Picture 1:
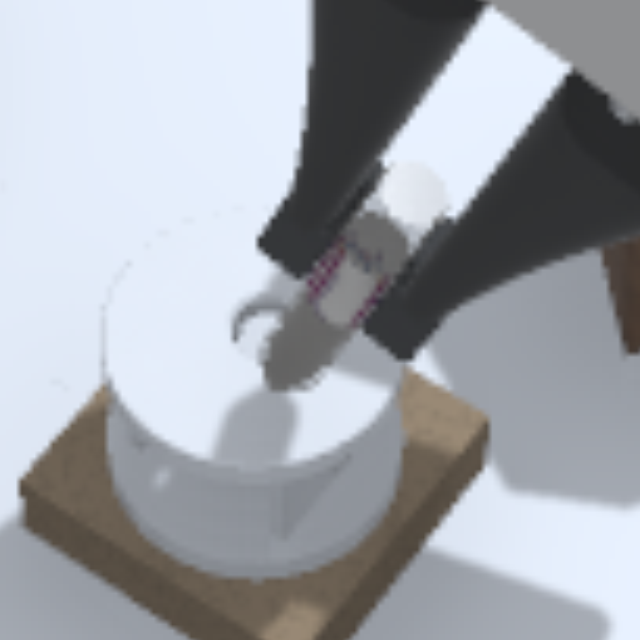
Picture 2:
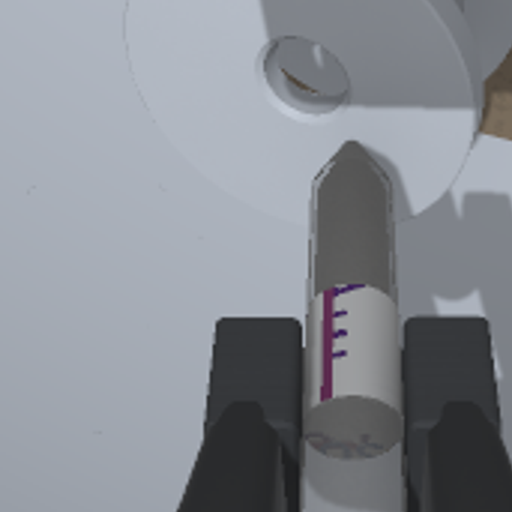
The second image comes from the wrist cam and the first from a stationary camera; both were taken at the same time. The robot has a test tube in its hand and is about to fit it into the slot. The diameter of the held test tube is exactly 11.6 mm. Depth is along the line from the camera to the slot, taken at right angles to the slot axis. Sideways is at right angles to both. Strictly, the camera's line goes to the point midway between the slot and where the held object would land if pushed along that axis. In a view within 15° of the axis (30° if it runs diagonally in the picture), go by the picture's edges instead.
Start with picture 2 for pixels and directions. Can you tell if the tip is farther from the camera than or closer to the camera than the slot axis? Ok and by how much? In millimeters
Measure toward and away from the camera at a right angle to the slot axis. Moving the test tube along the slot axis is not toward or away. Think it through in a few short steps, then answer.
Picture 2: tip at (351, 148), slot at (302, 81)
Picture 1: tip at (273, 384), slot at (267, 327)
Let g be the gap along the axis, d the offset away from picture 2's camera, and s the offset to the right in picture 2
s ≈ 10.6 mm
In picture 2 it looks 4.3 mm out along the axis: 0.67 g + 0.74 d - 0.04 s = 4.3
In picture 1 it looks -9.7 mm out along the axis: 0.55 g - 0.45 d - 0.7 s = -9.7
Solving: g = 0.6 mm, d = 5.8 mm
=> 5.8 mm farther
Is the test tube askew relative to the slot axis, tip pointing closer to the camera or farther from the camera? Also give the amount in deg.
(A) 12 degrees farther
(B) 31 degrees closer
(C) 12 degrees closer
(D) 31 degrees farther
A
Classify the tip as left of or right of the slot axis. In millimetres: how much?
10.6 mm right
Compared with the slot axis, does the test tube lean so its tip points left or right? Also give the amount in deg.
15 degrees left
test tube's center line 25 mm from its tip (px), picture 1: (320, 321)
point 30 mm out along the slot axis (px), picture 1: (266, 227)
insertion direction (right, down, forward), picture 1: [0.05, 0.71, 0.70]
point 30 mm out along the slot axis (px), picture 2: (220, 225)
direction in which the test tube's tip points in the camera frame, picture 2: [-0.01, -0.75, 0.66]
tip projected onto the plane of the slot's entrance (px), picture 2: (353, 145)
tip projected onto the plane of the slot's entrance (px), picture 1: (273, 386)
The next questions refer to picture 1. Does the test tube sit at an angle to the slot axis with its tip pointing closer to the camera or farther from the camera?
farther
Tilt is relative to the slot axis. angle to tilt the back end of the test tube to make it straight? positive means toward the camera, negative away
-7°
